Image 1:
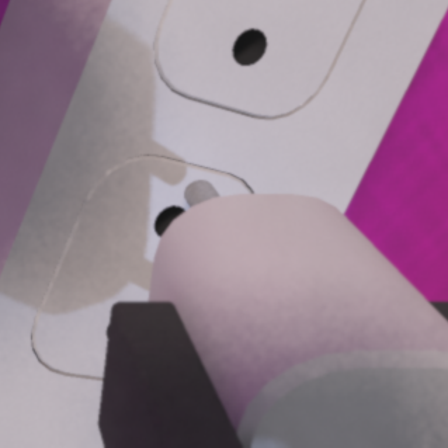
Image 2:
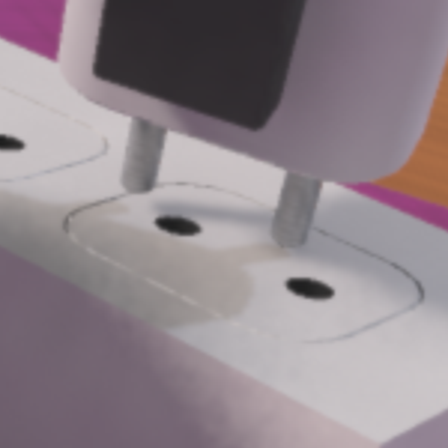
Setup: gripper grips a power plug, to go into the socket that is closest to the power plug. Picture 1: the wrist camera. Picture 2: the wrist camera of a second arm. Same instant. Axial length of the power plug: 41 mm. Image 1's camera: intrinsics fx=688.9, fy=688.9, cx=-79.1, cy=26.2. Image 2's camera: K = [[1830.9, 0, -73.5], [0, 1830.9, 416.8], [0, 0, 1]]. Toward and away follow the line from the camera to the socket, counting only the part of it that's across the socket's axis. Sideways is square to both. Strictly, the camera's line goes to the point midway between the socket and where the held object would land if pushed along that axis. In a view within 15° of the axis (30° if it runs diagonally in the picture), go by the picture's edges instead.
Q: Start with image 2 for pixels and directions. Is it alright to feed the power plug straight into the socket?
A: Not yet. Tilt the power plug's rear end 13° away from the camera, pivoting on its tip. Turn it 20° clockwise, as seen from its rear end. Shift the power plug 4.6 mm right and 6.5 mm toward the camera. Then slide it straight in.
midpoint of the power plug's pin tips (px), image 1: (189, 245)
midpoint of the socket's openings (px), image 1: (146, 276)
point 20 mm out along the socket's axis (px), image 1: (229, 373)
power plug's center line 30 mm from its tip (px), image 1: (290, 422)
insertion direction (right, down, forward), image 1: [-0.22, -0.27, 0.94]
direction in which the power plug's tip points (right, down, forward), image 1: [0.00, -0.34, 0.94]
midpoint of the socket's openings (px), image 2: (242, 256)
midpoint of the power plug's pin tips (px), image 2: (211, 212)
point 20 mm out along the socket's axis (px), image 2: (280, 91)
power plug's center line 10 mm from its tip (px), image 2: (228, 141)
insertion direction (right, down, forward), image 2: [-0.12, 0.86, 0.50]
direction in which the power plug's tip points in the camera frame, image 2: [-0.08, 0.73, 0.68]
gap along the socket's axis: 2.0 mm
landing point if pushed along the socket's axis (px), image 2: (208, 227)
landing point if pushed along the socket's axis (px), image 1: (181, 238)
